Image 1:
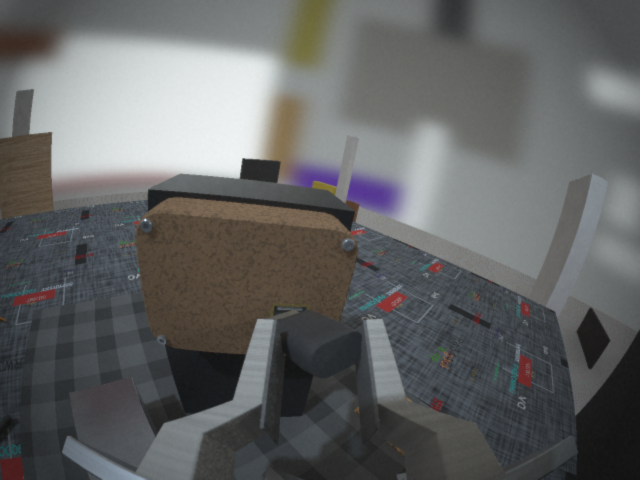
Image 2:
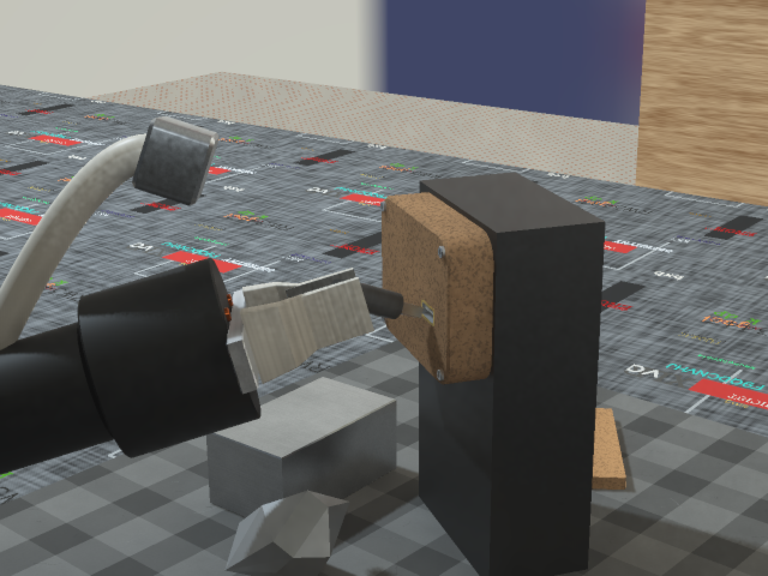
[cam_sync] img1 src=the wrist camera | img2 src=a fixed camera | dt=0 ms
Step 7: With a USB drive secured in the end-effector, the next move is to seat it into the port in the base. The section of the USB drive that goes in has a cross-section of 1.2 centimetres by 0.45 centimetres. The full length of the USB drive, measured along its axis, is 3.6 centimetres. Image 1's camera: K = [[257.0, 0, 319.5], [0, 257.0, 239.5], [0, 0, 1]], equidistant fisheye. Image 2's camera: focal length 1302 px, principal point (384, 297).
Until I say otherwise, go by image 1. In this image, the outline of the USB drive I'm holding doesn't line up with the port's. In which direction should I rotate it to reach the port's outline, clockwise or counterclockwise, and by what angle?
Clockwise, 12°.
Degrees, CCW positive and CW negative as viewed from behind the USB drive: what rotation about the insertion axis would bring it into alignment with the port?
-12°
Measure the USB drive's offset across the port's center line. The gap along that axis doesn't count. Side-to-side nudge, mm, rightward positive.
3.9 mm
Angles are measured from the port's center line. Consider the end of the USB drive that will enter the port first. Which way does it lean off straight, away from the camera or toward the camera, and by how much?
Away from the camera, 20°
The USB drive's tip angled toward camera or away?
away
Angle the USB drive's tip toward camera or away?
toward
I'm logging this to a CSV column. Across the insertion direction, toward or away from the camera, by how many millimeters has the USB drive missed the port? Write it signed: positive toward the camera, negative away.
0.9
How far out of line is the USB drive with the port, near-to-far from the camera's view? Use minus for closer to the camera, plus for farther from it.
-0.9 mm
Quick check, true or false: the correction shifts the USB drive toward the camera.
False
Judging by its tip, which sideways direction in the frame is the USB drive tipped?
Left
